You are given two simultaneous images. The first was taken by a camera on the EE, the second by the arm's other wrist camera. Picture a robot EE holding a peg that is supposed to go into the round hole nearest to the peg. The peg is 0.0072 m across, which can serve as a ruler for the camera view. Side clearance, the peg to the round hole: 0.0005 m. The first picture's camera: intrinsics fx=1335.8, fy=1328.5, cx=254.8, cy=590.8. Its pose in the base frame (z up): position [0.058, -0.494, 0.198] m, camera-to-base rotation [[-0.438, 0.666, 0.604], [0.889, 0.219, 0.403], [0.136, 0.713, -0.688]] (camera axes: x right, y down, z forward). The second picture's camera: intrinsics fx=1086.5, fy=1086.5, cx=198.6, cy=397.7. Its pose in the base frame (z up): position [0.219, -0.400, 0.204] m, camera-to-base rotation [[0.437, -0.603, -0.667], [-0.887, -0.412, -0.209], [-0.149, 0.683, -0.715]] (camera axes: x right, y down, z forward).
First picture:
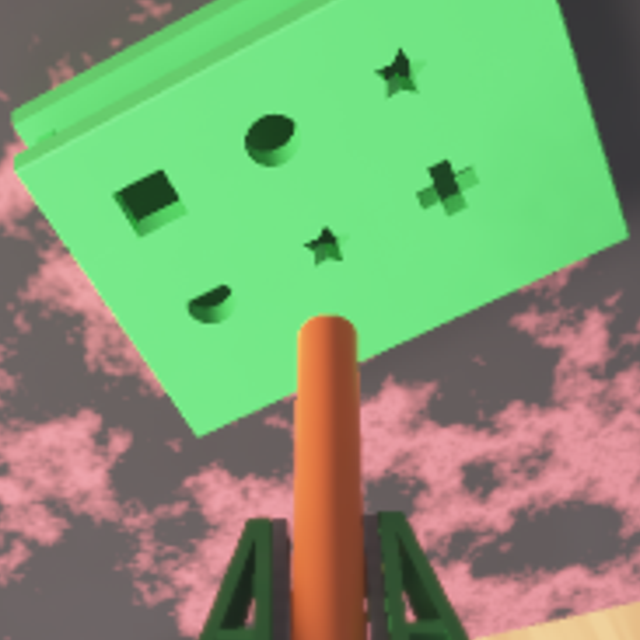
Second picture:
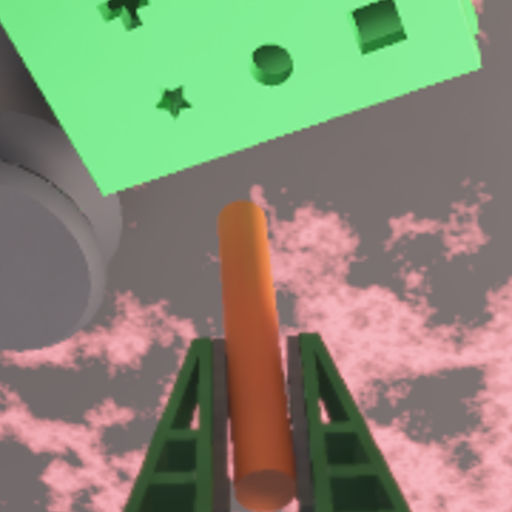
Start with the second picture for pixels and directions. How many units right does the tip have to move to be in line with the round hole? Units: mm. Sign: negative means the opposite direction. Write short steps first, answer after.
Tip at [241, 221], round hole at [270, 65]
Gap along the axis ≈ 49.7 mm
Pushed straight in, it lands at [274, 66]
Its miss has a component of 4.0 px right
Scale that way ≈ 5.49 px/mm
Offset = 4.0 / 5.49 = 0.7 mm
Answer: -0.7
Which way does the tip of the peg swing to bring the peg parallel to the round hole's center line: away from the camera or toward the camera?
Toward
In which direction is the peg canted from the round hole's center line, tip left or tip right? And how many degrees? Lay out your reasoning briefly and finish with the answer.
Tip at [241, 221]
50 mm back along its center line: [263, 463]
If it were straight, that would be at [189, 463]
The difference has a component of 71.9 px right
At about 8.6 px/mm, that's 71.9 / 8.6 = 8.4 mm
Its tail end leans asin(8.4 / 50) = 10° that way, so its tip points left
Answer: Left, 10°
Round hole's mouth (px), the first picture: [272, 140]
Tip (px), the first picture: [327, 339]
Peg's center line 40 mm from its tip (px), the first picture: [328, 581]
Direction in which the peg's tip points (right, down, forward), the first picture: [0.04, -0.73, 0.68]
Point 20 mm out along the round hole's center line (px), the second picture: [258, 120]
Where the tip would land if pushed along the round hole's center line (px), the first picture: [268, 139]
